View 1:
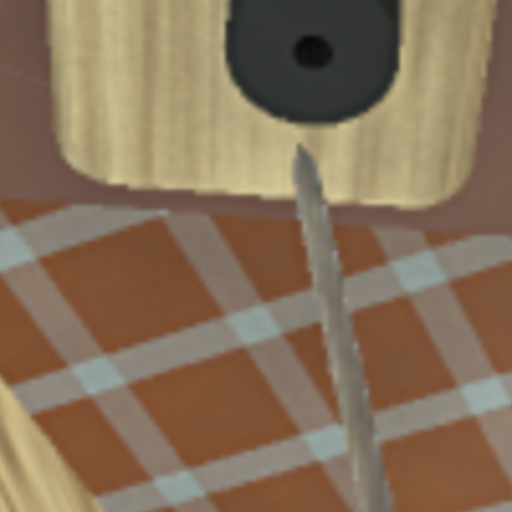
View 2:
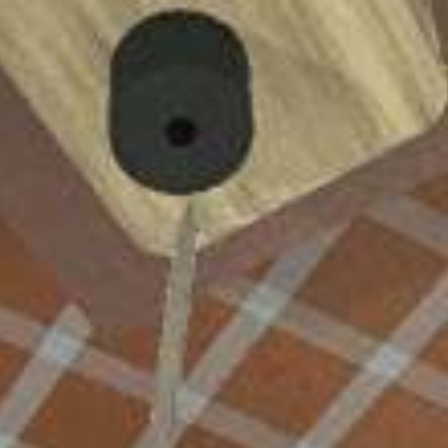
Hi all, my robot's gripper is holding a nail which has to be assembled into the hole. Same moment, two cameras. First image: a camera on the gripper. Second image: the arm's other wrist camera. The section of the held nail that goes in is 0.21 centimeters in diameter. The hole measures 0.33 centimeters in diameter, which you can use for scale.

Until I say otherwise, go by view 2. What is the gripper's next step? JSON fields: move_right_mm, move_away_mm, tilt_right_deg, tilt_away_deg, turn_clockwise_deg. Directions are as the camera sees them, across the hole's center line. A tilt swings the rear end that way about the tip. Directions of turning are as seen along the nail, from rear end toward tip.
{"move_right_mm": -0.6, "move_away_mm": 0.1, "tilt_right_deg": 6, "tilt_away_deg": -7, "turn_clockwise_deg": 0}
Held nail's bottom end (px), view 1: [299, 145]
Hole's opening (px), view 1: [312, 52]
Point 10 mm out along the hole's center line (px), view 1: [307, 126]
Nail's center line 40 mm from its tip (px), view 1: [373, 495]
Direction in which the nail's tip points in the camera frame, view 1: [-0.16, -0.72, 0.67]
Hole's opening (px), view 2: [181, 132]
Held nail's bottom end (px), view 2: [190, 205]
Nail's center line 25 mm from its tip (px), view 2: [165, 404]
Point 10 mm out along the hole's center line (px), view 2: [183, 189]
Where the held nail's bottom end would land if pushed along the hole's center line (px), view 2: [187, 130]
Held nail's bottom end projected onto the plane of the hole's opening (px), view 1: [305, 50]
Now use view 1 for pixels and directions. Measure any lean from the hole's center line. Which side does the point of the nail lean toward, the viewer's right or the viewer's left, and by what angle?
The viewer's left, 9°
